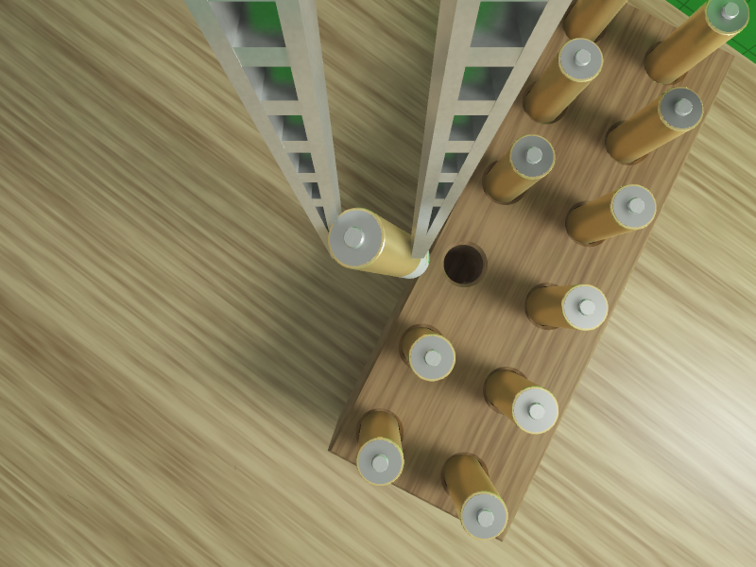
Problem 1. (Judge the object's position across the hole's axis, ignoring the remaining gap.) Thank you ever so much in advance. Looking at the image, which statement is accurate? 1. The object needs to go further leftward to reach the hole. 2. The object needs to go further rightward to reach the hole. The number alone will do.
2
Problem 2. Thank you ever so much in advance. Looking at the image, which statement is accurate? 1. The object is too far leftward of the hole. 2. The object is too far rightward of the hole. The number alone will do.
1
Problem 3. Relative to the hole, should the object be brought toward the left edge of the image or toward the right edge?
It should be brought toward the right edge.
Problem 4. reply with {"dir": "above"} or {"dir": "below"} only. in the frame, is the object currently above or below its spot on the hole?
{"dir": "above"}
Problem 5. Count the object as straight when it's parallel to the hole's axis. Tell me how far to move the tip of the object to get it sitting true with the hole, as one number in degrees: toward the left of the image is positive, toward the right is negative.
19°
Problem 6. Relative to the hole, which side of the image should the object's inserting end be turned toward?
Left
